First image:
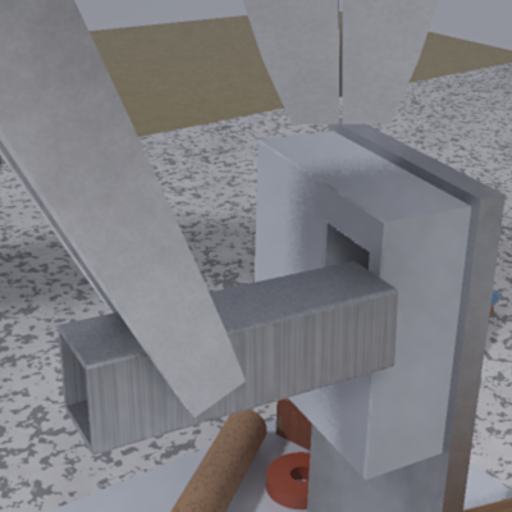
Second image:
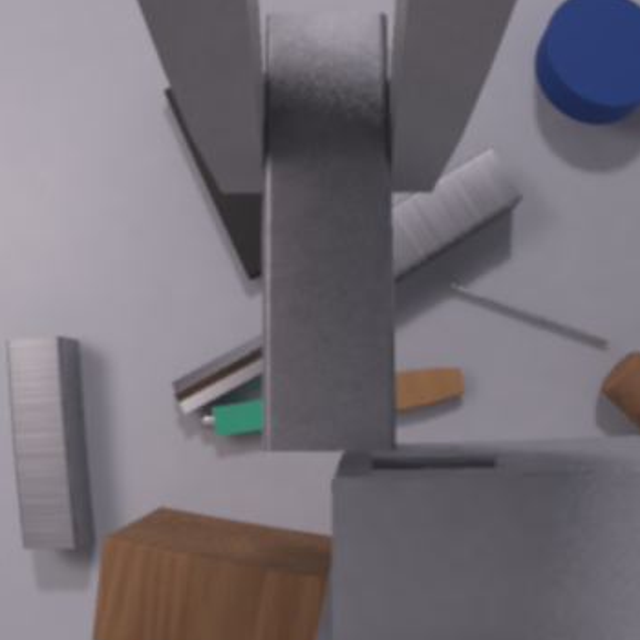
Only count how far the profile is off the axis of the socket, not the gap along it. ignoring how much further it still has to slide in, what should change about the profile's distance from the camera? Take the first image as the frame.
make it farther
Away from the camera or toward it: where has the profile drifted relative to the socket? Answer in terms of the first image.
Toward it
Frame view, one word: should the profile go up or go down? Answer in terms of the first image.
up
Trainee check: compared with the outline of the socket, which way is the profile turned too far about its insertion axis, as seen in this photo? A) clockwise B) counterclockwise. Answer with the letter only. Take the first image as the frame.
B
